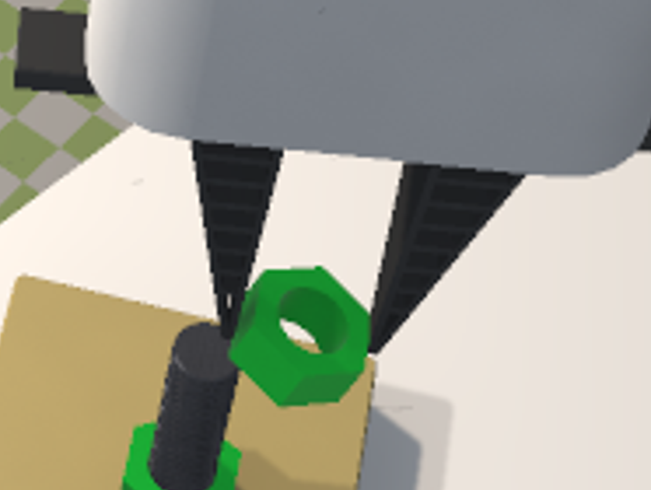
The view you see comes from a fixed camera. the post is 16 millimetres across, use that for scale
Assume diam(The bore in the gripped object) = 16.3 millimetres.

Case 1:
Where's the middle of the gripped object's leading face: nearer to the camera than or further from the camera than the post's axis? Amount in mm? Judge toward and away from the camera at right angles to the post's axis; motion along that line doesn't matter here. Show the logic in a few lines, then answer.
Lower end at (287, 352), post at (208, 350)
Gap along the axis ≈ 9.9 mm
Pushed straight on, it lands at (280, 378)
Its miss has a component of 7.3 px nearer to the camera
Scale that way ≈ 3.82 px/mm
Offset = 7.3 / 3.82 = 1.9 mm
Answer: nearer, 1.9 mm
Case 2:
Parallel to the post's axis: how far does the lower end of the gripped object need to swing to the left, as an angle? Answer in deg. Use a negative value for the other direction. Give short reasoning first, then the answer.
Lower end at (287, 352)
10 mm back along its center line: (306, 329)
If it were straight, that would be at (294, 326)
The difference has a component of 12.4 px to the right
At about 4.78 px/mm, that's 12.4 / 4.78 = 2.6 mm
Its rear end leans asin(2.6 / 10) = 15° that way, so its lower end points to the left
Answer: -15
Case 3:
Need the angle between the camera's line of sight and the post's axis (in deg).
34°
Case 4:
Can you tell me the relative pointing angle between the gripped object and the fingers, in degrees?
16°
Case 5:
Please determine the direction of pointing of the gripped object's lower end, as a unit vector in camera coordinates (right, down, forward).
[-0.30, 0.64, 0.70]
